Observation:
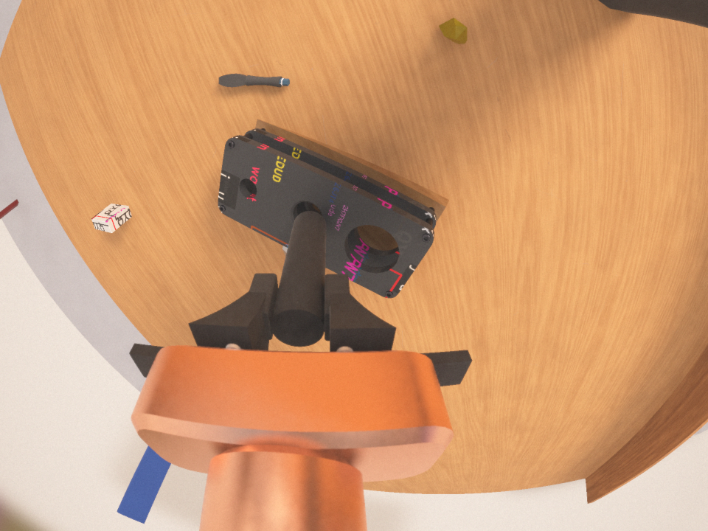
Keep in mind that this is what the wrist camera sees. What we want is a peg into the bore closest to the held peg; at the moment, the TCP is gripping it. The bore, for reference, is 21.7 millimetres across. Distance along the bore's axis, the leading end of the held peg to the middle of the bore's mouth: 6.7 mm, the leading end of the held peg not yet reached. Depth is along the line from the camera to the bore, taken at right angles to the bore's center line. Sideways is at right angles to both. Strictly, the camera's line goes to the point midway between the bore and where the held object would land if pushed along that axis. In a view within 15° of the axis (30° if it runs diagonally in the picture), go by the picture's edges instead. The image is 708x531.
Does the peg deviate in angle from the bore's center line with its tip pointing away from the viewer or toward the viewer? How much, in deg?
away, 16 degrees
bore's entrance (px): (306, 217)
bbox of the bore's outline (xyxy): [292, 202, 321, 231]
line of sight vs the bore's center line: 37 degrees
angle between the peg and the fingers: 0 degrees
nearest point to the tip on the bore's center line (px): (302, 222)
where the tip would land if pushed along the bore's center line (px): (314, 221)
